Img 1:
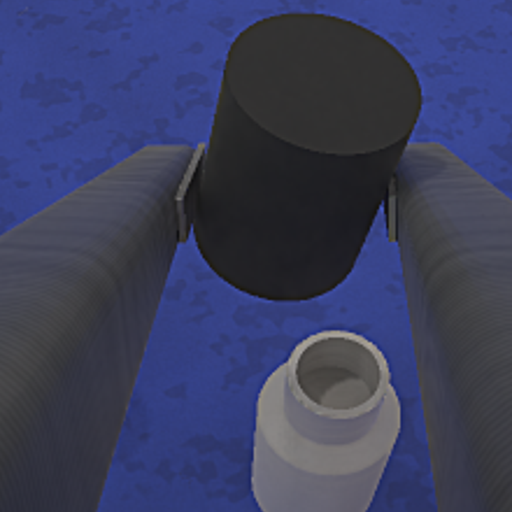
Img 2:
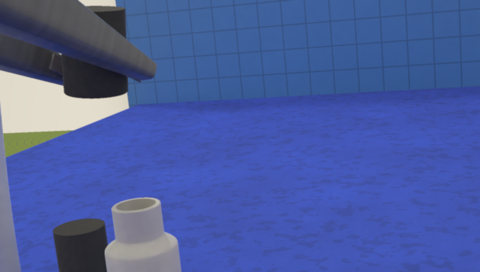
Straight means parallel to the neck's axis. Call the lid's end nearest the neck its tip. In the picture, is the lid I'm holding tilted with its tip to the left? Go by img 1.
Yes
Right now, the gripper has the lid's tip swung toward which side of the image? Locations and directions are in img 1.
Left
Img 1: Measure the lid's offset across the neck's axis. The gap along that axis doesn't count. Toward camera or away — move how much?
2.0 mm away from the camera.
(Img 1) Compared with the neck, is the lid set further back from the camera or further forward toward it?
Further forward
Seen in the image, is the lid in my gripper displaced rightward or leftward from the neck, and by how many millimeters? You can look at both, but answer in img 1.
Leftward, 10.6 mm
